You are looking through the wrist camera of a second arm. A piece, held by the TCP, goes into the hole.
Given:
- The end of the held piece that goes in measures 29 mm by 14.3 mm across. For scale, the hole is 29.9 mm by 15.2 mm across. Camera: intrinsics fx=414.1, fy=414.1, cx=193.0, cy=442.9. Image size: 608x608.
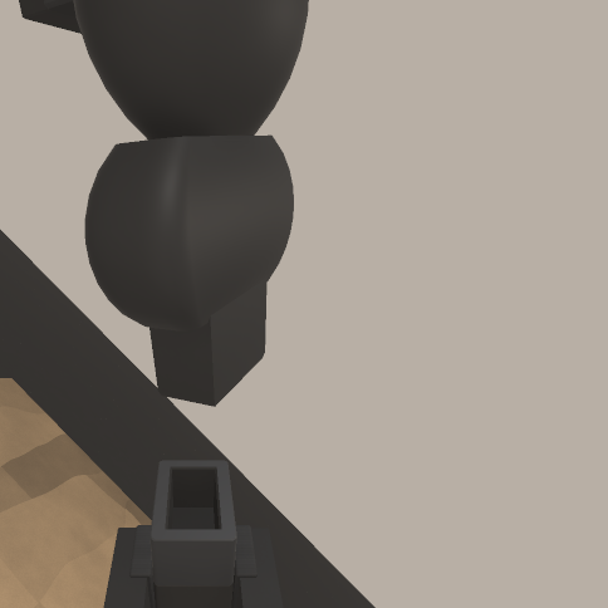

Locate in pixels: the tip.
(215, 375)
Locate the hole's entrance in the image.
(193, 494)
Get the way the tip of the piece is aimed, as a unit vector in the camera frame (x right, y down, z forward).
[0.07, 0.82, 0.56]
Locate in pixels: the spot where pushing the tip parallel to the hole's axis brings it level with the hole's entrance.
(211, 515)
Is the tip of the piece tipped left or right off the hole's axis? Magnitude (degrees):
Right, 4 degrees
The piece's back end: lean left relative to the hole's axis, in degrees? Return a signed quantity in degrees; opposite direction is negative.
+4
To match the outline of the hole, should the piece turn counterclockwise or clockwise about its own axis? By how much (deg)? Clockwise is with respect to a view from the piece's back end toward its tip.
Counterclockwise, 29 degrees
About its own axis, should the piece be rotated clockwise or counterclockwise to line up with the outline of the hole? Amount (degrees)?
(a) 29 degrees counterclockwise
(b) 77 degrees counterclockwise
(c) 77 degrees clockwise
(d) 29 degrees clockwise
a
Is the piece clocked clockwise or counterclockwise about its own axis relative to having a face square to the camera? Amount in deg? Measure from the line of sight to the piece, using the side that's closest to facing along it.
Clockwise, 28 degrees
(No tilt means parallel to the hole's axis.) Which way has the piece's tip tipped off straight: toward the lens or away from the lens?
Away from the lens, by 2°.
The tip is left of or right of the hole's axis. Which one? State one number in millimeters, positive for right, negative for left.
+5.7
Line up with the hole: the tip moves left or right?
Left
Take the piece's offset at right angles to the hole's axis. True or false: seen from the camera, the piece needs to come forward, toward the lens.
False
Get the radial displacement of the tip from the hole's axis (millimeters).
11.3 mm
